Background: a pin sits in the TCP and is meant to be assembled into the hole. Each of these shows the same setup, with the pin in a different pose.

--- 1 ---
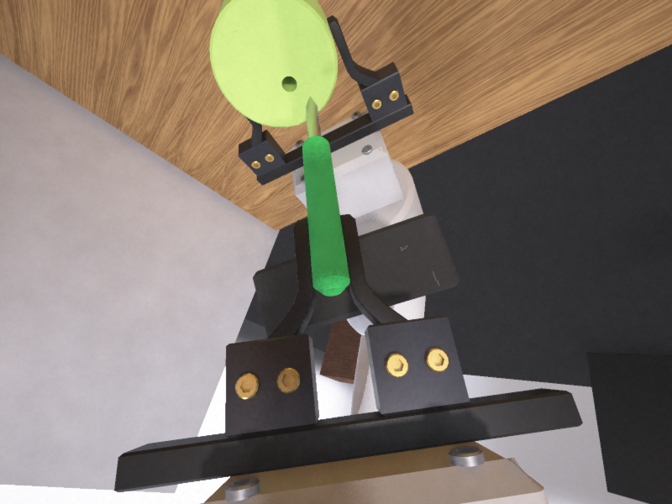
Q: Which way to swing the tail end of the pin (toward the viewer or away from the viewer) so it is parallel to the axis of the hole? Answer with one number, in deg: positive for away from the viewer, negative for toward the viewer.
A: -6

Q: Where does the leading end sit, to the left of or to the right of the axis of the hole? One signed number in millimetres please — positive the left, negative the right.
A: -6.9

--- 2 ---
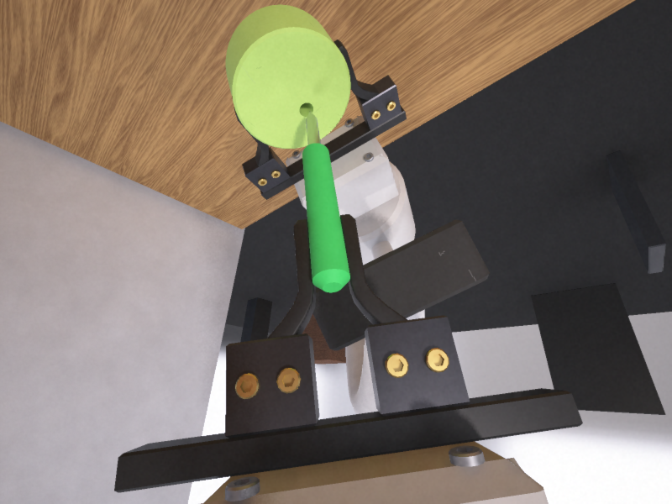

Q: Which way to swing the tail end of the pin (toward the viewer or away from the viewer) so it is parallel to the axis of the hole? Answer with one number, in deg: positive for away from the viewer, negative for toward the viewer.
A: 7

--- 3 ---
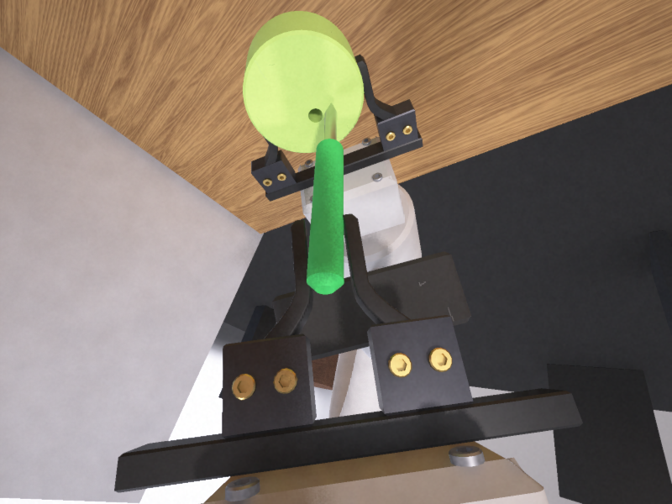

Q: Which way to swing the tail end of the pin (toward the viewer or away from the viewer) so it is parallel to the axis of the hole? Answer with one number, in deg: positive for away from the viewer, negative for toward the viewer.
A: -2

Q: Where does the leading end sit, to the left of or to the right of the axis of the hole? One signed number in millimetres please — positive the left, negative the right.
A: -6.4

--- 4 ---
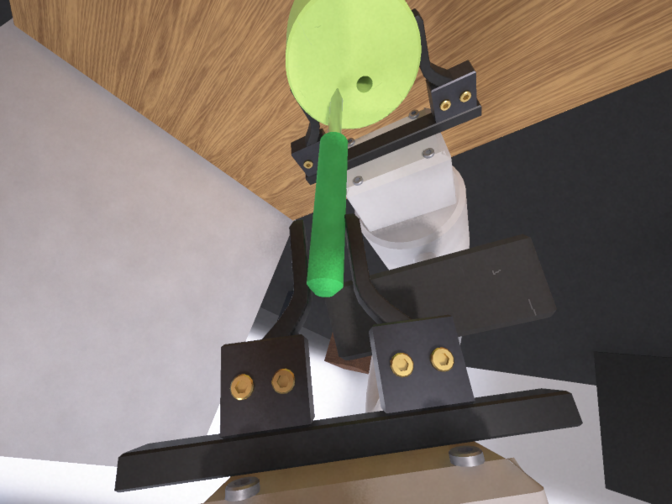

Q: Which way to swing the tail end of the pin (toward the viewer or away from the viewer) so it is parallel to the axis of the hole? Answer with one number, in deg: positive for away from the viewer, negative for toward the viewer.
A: -5

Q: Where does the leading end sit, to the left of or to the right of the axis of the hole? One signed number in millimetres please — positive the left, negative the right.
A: 9.1
